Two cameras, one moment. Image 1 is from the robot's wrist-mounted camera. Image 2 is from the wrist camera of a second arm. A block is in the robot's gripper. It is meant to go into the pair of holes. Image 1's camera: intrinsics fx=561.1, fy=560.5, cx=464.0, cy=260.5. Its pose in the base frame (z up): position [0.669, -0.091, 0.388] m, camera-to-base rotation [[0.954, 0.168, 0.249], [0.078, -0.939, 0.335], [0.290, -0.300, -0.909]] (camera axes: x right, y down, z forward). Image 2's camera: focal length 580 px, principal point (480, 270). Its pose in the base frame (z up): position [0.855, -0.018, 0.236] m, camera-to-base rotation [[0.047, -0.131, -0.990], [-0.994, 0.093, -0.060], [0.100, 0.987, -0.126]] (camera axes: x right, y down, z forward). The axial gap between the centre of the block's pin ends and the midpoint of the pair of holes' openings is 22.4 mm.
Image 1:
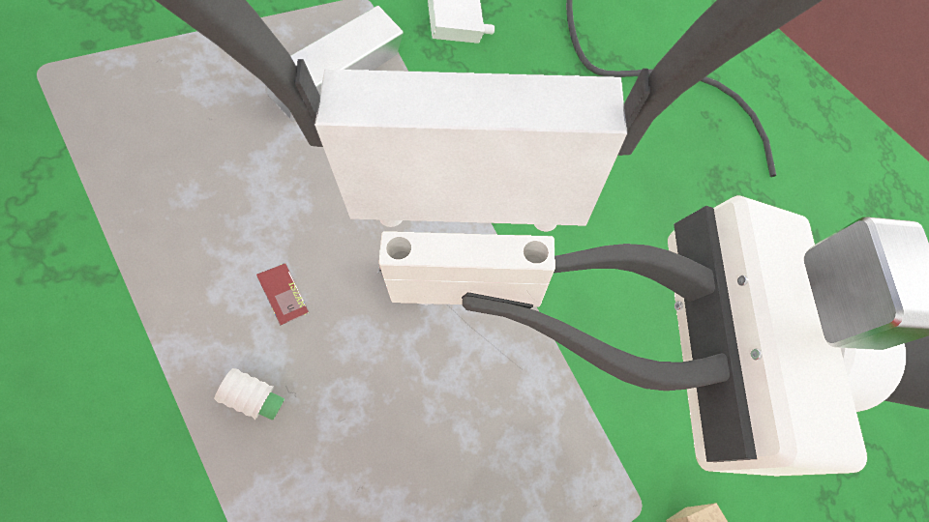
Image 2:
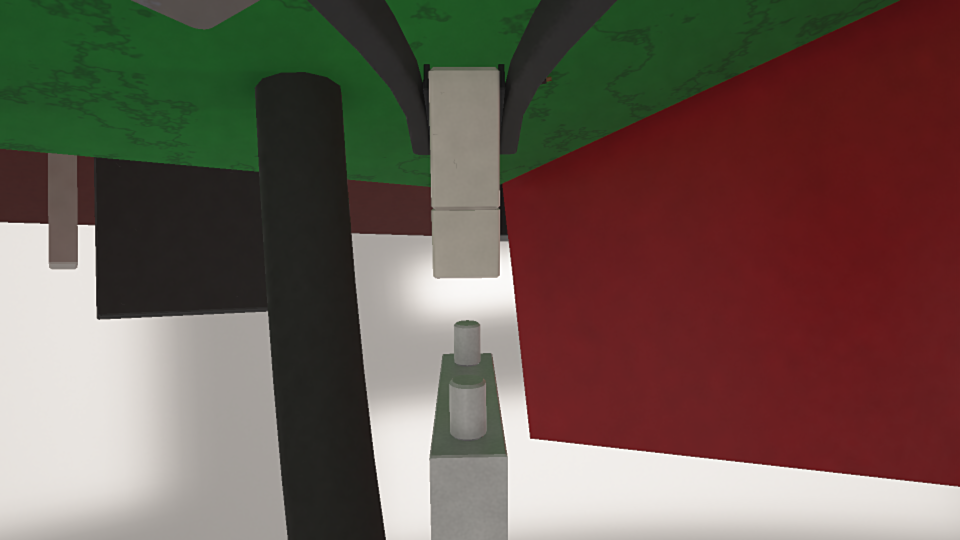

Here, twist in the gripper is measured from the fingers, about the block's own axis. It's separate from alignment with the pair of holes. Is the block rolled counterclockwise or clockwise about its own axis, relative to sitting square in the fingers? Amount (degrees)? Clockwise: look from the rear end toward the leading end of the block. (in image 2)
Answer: 0.0°

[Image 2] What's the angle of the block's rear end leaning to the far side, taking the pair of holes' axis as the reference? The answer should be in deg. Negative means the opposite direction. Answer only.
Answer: 0.0

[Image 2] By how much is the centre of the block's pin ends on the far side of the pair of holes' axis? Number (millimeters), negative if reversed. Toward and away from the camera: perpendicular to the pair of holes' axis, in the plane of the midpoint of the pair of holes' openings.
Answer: 0

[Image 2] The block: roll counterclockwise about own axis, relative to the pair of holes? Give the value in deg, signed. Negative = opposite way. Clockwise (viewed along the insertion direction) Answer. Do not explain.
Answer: 0.0

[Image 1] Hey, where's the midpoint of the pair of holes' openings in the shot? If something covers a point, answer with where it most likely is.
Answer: (467, 250)

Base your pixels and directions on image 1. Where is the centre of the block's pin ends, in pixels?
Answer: (468, 219)

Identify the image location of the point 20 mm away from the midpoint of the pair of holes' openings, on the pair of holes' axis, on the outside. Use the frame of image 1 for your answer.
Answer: (468, 222)

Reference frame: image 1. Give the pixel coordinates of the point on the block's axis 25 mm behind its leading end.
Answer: (469, 174)

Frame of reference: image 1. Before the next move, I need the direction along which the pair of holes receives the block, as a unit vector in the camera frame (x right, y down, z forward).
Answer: [-0.01, 0.40, 0.91]

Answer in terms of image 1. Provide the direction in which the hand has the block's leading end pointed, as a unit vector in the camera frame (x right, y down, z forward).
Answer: [-0.01, 0.40, 0.91]

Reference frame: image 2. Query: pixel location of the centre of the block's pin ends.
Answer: (467, 346)

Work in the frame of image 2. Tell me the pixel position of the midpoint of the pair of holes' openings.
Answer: (466, 257)

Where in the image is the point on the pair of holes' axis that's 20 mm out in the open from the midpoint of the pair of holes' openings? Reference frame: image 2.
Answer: (467, 337)

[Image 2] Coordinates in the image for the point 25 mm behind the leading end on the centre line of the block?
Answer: (468, 441)

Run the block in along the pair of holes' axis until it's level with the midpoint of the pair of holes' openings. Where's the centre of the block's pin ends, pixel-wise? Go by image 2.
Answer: (466, 257)

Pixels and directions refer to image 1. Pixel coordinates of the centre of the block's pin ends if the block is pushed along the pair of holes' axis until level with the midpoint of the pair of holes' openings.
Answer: (467, 250)
